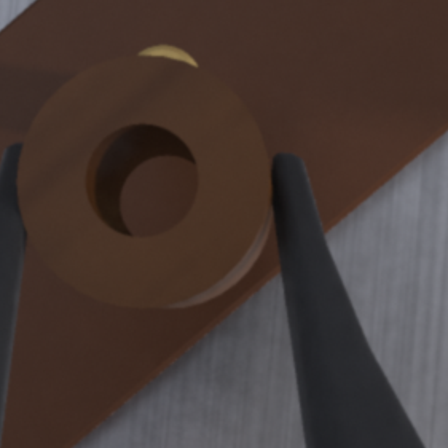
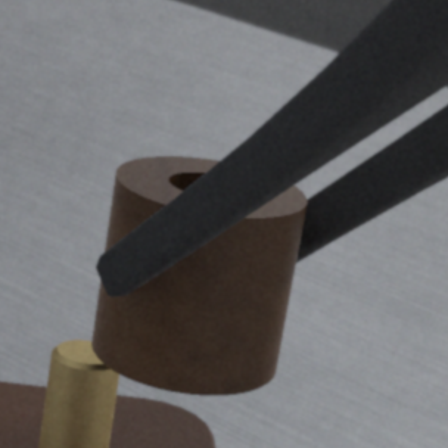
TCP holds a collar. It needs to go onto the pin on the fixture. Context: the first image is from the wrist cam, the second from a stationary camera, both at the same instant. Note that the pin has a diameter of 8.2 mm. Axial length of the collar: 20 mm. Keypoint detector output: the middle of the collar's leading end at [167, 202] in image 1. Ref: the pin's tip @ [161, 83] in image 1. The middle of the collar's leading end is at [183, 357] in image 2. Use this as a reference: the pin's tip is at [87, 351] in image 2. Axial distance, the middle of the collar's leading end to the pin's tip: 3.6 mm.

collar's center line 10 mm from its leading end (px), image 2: [197, 273]
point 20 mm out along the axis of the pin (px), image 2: [110, 186]
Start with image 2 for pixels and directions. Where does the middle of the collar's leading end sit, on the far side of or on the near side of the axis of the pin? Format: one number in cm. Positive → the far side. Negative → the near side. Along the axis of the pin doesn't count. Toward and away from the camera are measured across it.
-0.64
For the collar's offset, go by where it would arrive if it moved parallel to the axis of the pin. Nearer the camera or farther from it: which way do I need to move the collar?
Farther from it.
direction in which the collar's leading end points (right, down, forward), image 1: [0.14, 0.09, 0.99]
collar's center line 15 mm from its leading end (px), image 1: [148, 186]
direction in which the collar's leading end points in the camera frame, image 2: [-0.13, 0.93, 0.36]
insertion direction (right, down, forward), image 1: [0.14, 0.09, 0.99]
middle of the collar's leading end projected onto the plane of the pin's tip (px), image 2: [178, 387]
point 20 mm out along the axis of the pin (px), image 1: [136, 39]
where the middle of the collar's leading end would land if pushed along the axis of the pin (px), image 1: [170, 205]
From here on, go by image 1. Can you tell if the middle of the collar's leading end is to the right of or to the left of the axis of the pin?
right
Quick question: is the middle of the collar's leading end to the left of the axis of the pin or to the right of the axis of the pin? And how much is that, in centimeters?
0.09 cm right
